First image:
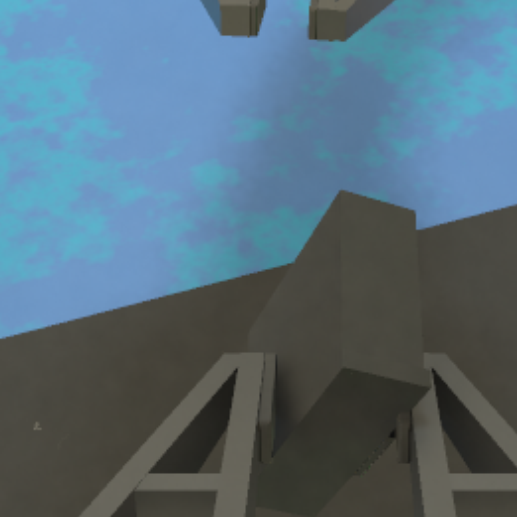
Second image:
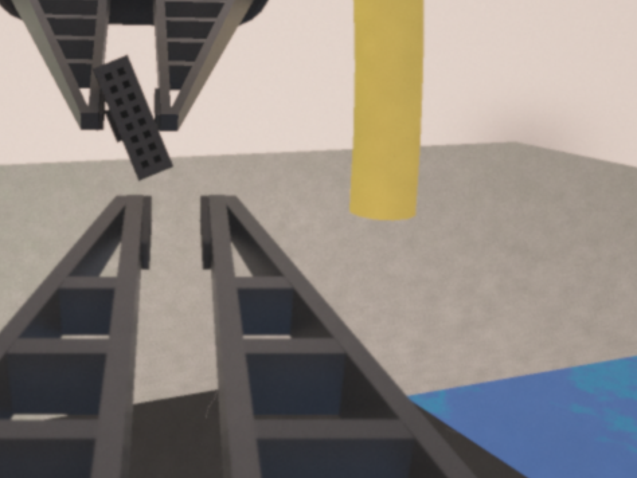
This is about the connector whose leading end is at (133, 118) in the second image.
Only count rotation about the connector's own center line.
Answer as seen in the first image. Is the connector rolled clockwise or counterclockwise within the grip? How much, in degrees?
23° clockwise
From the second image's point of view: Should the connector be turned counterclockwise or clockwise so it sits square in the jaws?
Clockwise
